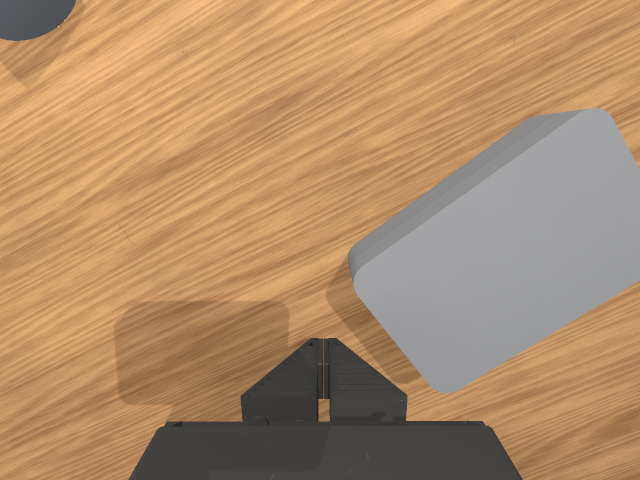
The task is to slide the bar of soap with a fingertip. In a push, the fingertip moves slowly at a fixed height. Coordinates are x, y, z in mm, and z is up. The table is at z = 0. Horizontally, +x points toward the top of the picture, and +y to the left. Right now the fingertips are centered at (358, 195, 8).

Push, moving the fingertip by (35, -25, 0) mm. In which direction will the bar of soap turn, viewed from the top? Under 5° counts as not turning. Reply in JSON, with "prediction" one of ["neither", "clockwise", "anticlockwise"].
{"prediction": "clockwise"}
